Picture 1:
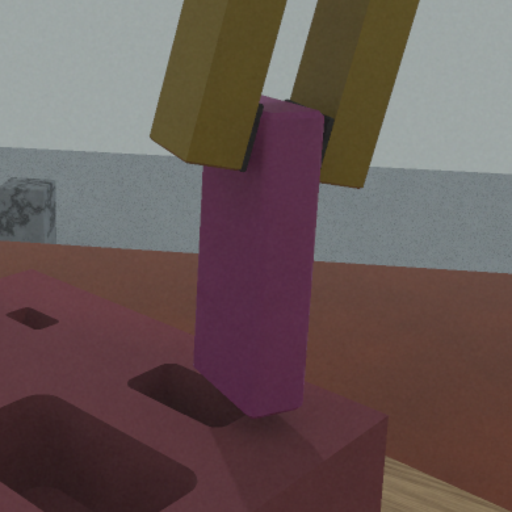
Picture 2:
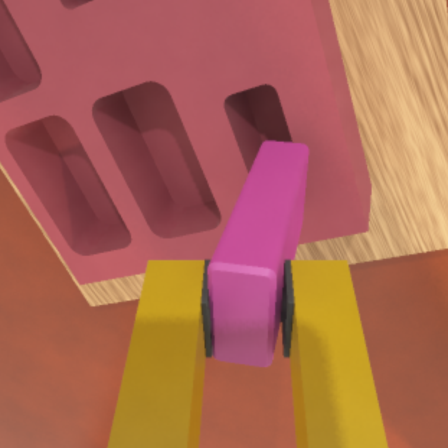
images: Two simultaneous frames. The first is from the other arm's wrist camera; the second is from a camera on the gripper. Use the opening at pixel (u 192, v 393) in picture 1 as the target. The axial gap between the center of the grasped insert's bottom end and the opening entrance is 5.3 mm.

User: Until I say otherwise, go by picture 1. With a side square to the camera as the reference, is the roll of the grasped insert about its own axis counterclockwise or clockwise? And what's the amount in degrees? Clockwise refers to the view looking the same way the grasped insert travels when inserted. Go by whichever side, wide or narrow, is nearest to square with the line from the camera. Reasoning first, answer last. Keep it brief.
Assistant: Across its tip, its midline runs from (222,393) to (267,383)
Square to the camera, that would run from (219,386) to (271,390)
So it's rolled about 32° counterclockwise
=> counterclockwise, 32°

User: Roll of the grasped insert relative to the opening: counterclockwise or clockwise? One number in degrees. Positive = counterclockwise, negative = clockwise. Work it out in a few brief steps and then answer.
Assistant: Across its tip, its midline runs from (222,393) to (267,383)
Matched to the opening, that would run from (228,396) to (261,380)
So it's rolled about 21° clockwise
=> -21

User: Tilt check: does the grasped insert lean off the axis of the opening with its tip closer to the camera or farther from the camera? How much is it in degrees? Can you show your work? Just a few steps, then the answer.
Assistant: Tip at (245,388)
50 mm back along its center line: (258,182)
If it were straight, that would be at (253,183)
The difference has a component of 1.2 px farther from the camera
At about 1.14 px/mm, that's 1.2 / 1.14 = 1.1 mm
Its back end leans asin(1.1 / 50) = 1° that way, so its tip points closer to the camera
=> closer, 1°

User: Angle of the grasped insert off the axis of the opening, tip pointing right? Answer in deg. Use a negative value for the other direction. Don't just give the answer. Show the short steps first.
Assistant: Tip at (245,388)
50 mm back along its center line: (258,182)
If it were straight, that would be at (253,183)
The difference has a component of 4.2 px right
At about 4.46 px/mm, that's 4.2 / 4.46 = 0.9 mm
Its back end leans asin(0.9 / 50) = 1° that way, so its tip points left
=> -1

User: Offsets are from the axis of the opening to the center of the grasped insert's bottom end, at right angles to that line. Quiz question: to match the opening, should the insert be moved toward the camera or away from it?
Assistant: Away from it
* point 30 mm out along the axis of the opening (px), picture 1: (195,277)
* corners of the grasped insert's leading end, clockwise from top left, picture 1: (196,369), (240,361), (298,409), (251,419)
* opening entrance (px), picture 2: (263,139)
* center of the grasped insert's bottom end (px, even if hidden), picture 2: (283,184)
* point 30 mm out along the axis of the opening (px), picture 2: (242,182)
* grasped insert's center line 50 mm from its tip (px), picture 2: (255,274)
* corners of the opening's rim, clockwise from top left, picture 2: (220,97), (273,80), (304,178), (254,190)
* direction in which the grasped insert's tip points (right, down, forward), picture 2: [0.19, -0.62, 0.76]
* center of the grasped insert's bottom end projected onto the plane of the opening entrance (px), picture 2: (285,177)
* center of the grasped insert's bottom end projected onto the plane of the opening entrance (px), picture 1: (244,408)
